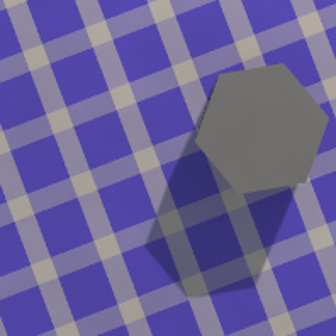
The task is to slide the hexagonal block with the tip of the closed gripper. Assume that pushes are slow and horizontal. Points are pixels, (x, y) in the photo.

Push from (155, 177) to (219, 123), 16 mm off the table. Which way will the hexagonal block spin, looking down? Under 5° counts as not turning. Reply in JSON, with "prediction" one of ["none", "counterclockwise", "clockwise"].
{"prediction": "clockwise"}
